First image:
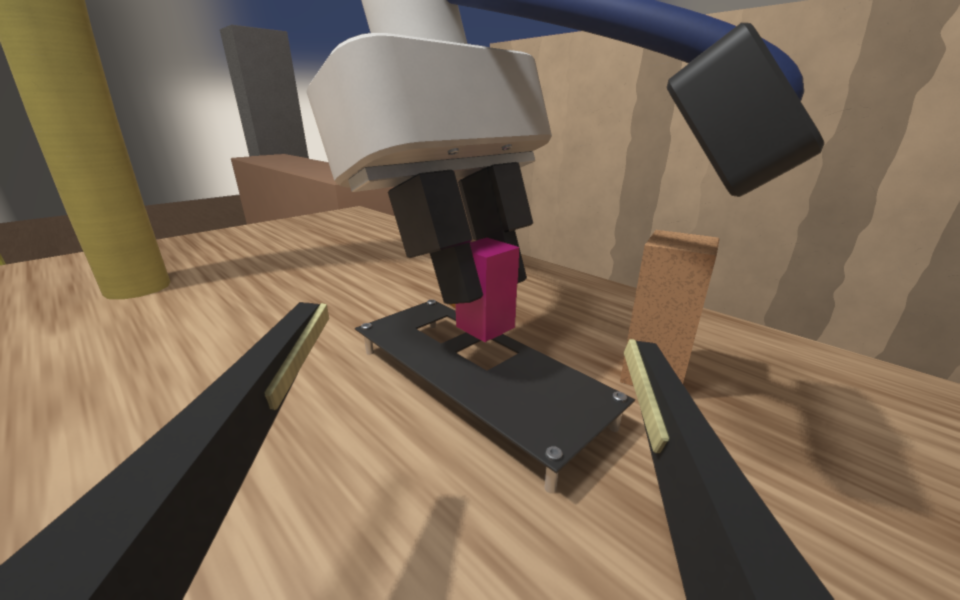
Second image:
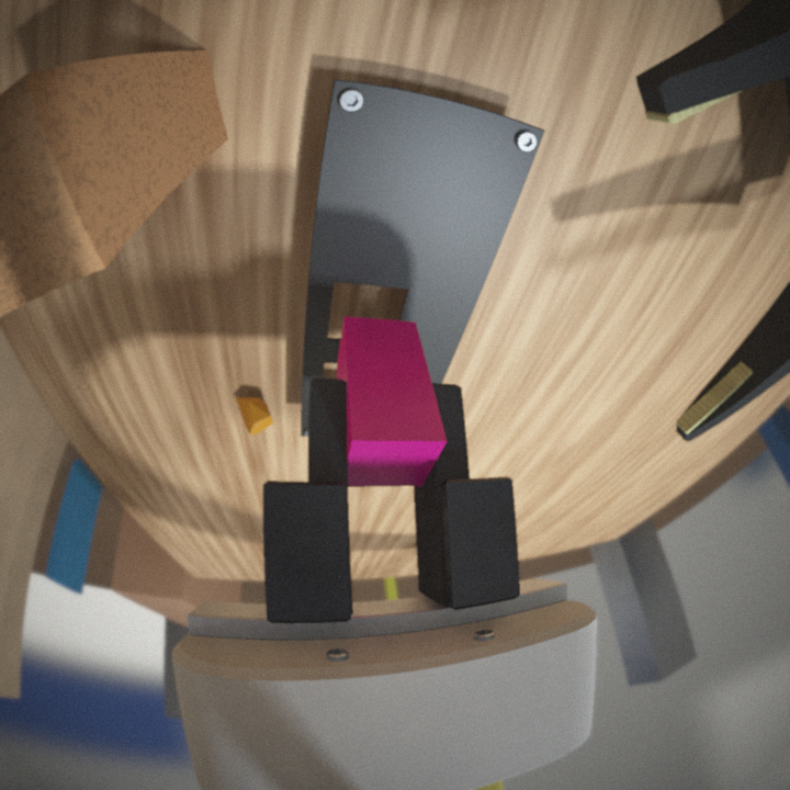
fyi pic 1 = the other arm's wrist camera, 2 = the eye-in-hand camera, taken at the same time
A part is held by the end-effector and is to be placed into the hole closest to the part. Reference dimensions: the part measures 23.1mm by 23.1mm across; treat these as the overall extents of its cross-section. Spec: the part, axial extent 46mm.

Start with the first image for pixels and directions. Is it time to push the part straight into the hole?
Yes. It's lined up and straight, so slide it straight in.
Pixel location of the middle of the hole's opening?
(487, 351)
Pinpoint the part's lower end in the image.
(485, 327)
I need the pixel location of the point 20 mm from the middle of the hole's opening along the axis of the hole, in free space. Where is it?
(487, 321)
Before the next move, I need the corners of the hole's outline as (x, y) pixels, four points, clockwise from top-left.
(454, 351), (487, 335), (519, 352), (486, 370)
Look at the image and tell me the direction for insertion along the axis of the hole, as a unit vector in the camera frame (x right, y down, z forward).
[0.00, 0.90, 0.44]
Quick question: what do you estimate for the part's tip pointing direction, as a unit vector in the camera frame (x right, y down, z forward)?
[-0.01, 0.90, 0.44]
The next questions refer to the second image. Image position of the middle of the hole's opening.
(366, 315)
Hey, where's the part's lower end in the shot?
(374, 346)
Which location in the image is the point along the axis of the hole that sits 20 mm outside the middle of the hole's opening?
(370, 352)
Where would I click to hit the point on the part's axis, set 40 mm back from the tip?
(388, 446)
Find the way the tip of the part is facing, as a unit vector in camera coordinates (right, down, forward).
[-0.13, -0.76, 0.64]
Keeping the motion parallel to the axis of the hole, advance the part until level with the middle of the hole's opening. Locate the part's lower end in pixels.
(370, 315)
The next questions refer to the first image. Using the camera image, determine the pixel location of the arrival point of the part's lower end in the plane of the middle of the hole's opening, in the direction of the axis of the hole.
(485, 352)
